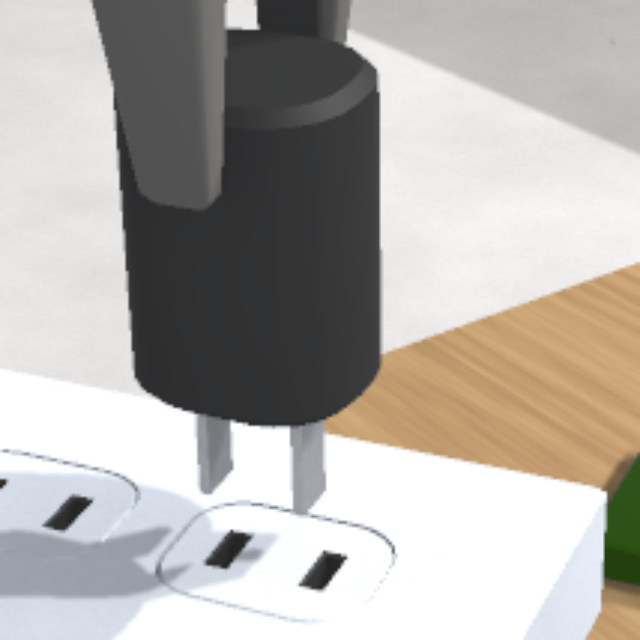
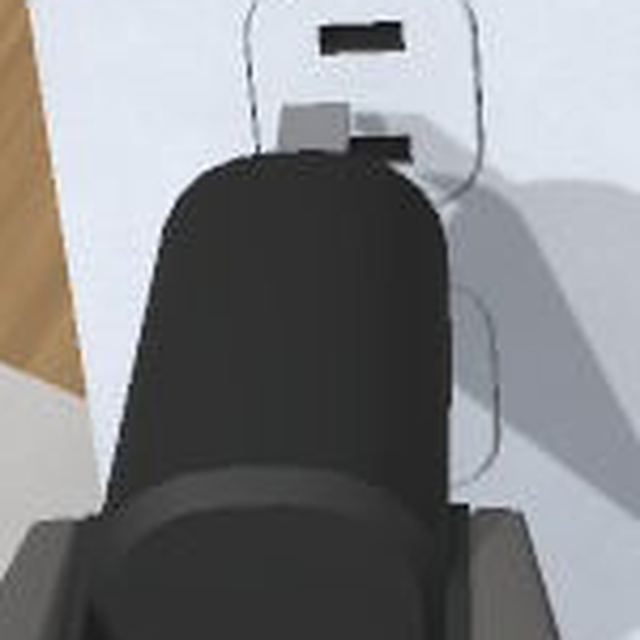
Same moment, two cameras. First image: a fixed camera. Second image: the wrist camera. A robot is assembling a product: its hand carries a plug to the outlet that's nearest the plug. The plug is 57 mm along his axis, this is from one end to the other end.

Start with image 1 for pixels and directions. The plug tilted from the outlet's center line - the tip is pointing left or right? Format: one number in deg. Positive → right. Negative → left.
0.0
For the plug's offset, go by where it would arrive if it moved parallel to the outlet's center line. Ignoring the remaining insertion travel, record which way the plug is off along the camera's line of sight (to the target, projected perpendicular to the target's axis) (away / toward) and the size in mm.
Away, 5.3 mm
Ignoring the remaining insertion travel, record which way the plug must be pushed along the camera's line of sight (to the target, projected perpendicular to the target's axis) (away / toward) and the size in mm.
Toward, 5.3 mm
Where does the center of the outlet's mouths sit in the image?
[275, 560]
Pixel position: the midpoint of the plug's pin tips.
[262, 493]
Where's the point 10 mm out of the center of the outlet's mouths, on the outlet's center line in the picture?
[272, 491]
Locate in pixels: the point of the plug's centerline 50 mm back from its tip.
[246, 121]
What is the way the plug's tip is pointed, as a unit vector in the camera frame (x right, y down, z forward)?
[0.06, 0.86, 0.51]
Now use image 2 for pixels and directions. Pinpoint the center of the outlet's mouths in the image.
[365, 95]
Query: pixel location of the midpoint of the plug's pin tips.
[320, 165]
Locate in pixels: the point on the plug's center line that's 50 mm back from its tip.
[277, 576]
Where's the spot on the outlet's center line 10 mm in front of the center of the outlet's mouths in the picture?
[361, 155]
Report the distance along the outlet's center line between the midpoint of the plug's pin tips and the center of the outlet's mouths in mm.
6.4 mm
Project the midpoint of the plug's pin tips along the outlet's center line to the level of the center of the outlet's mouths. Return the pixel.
[324, 127]
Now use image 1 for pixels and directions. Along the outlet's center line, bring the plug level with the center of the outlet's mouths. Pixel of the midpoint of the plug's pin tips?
[264, 536]
